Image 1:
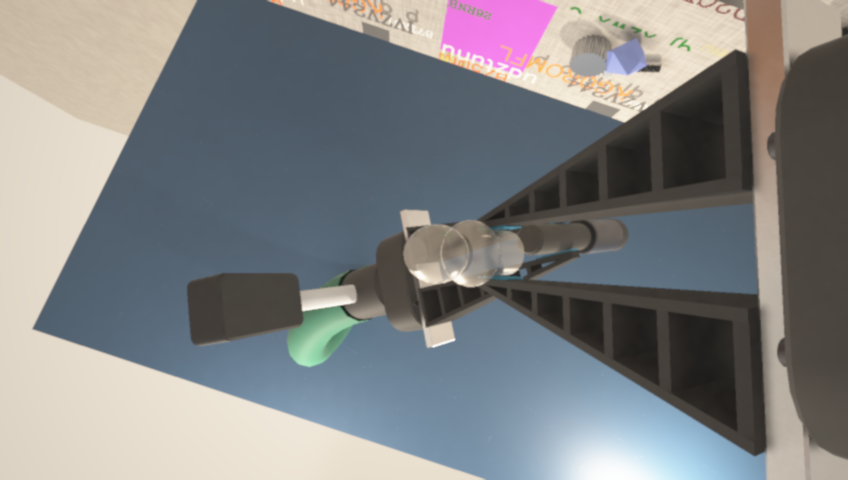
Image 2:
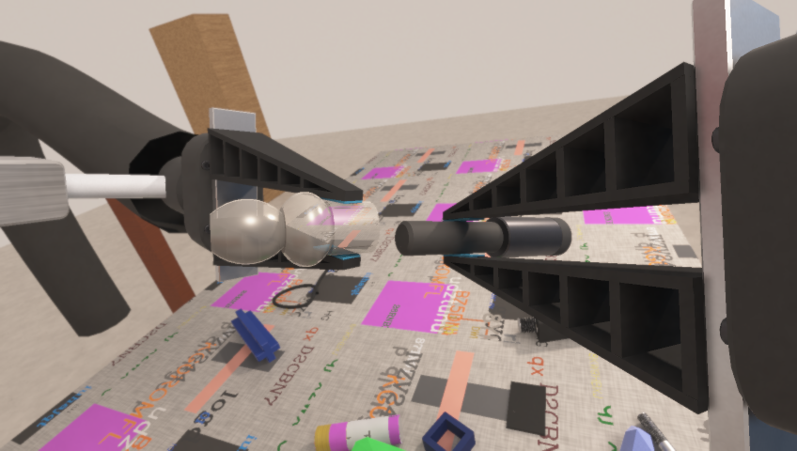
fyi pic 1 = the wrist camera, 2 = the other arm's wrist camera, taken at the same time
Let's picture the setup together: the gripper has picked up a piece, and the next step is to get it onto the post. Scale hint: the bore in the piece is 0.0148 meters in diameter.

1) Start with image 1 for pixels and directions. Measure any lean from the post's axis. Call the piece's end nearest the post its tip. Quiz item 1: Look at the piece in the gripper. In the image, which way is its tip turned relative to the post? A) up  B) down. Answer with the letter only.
B
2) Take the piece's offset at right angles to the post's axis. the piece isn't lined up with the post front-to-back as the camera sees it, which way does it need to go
forward, toward the camera
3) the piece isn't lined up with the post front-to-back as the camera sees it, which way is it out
back, away from the camera
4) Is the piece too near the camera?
No
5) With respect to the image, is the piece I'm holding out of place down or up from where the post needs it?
down
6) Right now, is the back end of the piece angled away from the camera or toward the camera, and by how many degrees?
Toward the camera, 2 degrees
